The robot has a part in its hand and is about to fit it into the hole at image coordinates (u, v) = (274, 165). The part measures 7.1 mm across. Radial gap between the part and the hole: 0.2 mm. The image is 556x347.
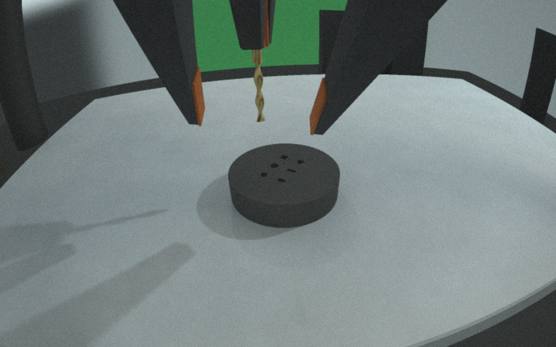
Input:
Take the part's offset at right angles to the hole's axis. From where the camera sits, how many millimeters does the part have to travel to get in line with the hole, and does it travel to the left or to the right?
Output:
9.3 mm, to the right
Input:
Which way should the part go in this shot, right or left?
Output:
It should go right.
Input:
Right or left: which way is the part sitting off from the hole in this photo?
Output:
left
